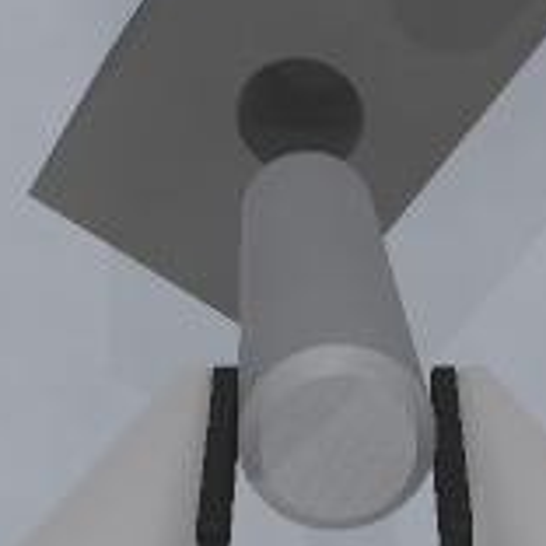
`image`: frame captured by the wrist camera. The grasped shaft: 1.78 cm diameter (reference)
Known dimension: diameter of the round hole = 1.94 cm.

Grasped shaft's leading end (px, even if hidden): (306, 211)
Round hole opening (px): (299, 117)
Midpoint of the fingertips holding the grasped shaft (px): (334, 394)
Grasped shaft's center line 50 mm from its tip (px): (324, 339)
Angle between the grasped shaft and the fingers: 15°
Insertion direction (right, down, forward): [0.08, -0.44, 0.89]
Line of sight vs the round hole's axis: 25°
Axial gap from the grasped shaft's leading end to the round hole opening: 26 mm
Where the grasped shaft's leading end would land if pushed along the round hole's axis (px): (323, 131)
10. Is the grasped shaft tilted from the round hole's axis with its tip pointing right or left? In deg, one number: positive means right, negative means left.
-5
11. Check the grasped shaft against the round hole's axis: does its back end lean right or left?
Right
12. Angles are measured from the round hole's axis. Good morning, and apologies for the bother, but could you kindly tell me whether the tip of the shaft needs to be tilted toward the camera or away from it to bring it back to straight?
Toward
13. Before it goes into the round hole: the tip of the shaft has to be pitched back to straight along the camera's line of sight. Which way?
Toward the lens
